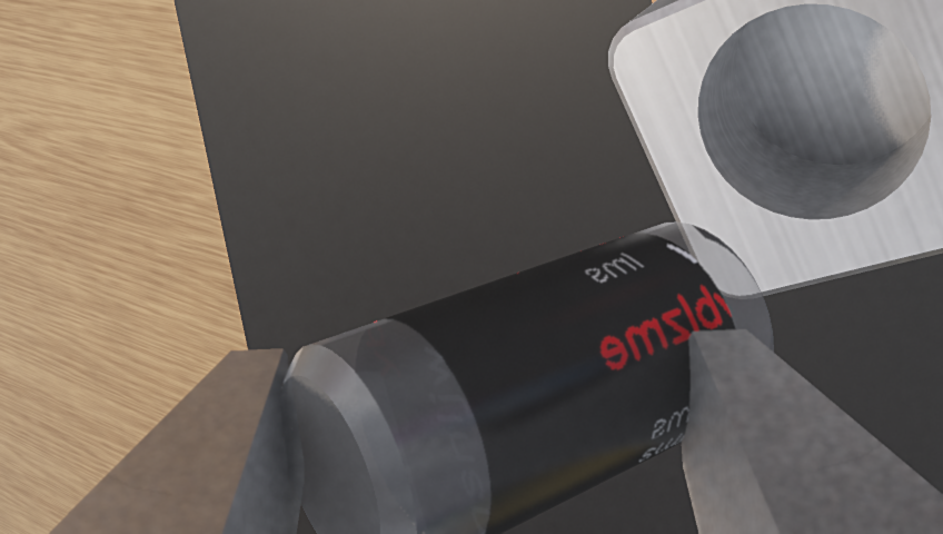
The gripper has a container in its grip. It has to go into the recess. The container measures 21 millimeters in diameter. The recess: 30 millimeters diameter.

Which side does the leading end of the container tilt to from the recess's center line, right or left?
Right

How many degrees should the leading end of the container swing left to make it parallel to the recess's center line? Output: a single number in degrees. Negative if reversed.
+26

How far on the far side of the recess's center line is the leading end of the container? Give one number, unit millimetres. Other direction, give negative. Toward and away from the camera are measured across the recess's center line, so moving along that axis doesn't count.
+8

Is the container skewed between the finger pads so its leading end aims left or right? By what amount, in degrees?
Right, 54 degrees
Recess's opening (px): [808, 116]
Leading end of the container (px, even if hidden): [705, 314]
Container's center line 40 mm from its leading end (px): [380, 451]
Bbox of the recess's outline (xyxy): [697, 3, 930, 219]
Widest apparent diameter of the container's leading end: 163 px
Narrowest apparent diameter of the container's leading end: 111 px
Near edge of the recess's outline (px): [866, 15]
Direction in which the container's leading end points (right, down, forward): [0.81, -0.26, 0.53]
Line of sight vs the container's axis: 47 degrees
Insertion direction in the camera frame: [0.44, -0.43, 0.79]
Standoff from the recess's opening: 43 mm
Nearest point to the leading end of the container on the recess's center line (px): [728, 253]
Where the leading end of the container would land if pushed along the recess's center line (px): [788, 167]
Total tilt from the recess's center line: 28 degrees
